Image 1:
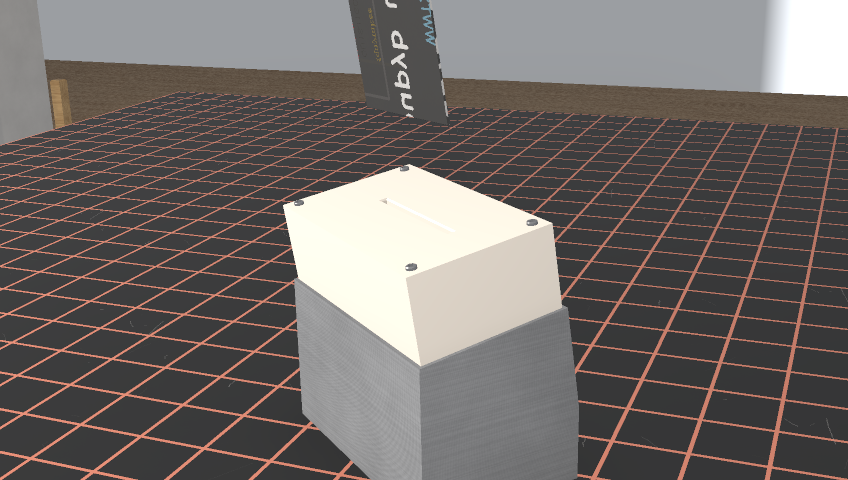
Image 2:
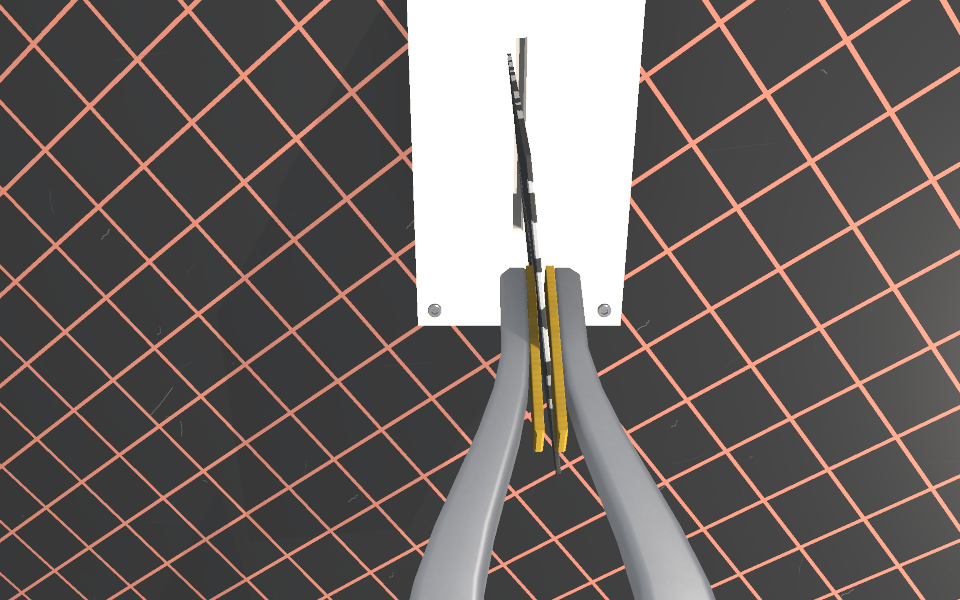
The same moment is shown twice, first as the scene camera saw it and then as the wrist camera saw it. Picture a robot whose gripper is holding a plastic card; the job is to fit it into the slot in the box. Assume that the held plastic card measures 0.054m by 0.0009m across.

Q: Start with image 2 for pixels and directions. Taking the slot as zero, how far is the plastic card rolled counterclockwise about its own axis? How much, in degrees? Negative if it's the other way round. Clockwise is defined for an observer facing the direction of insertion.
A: 7
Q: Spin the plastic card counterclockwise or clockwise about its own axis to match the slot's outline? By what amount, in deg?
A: Clockwise, 7°
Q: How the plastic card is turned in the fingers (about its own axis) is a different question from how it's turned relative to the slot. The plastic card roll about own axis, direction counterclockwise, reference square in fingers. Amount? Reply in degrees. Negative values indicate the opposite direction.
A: 7
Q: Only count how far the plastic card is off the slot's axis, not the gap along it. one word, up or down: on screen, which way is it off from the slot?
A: up
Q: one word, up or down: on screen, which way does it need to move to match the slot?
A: down
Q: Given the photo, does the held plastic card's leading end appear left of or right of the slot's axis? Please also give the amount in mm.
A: Left, 1.3 mm
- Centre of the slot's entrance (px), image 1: (415, 214)
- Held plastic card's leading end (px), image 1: (406, 115)
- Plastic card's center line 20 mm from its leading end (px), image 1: (398, 65)
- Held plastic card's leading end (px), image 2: (520, 167)
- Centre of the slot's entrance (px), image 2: (518, 138)
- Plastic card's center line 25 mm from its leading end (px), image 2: (525, 200)
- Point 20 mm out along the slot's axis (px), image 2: (521, 157)
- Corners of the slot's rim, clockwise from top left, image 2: (515, 38), (525, 38), (520, 229), (512, 229)
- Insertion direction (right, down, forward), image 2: [0.00, -0.42, 0.91]
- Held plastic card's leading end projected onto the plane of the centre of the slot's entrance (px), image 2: (514, 125)
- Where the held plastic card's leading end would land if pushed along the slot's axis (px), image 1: (422, 216)
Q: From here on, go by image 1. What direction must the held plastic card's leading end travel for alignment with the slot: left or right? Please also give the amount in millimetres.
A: Left, 2.8 mm
